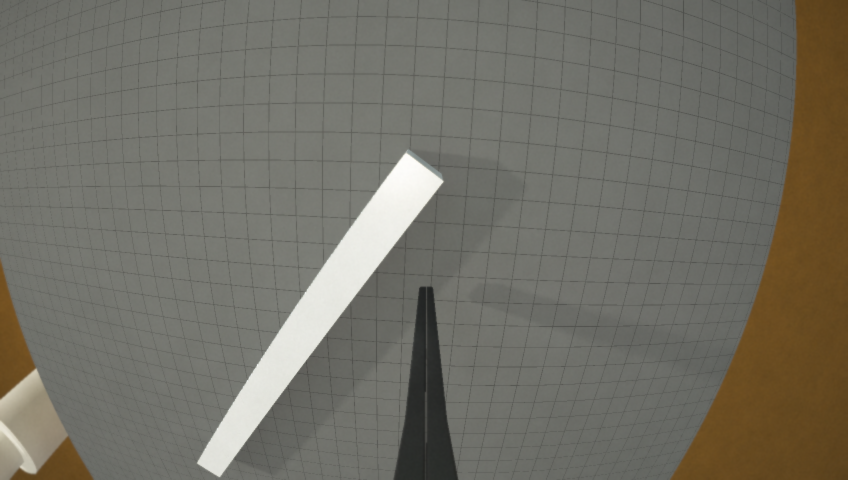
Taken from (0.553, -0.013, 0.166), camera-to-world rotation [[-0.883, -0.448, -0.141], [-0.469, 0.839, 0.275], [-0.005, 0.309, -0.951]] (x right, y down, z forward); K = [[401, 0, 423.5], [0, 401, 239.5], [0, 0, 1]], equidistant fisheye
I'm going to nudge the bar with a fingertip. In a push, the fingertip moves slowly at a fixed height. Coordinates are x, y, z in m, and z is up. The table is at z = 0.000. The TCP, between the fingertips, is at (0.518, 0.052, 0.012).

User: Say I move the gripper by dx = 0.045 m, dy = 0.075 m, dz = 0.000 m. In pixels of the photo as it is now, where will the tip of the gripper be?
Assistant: (275, 371)

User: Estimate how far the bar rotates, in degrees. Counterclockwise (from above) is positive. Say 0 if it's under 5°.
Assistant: 0
